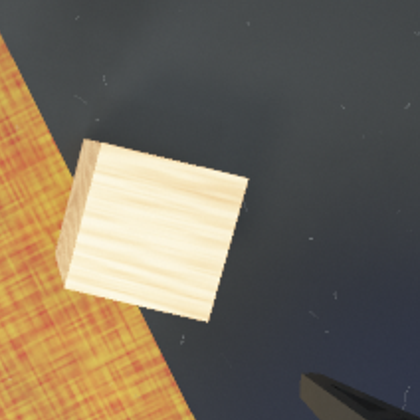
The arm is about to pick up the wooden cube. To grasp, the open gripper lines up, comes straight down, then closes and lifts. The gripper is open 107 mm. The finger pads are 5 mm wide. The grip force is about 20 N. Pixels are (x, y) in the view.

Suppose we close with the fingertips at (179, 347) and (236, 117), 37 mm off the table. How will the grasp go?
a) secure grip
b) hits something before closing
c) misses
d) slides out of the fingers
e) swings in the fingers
a
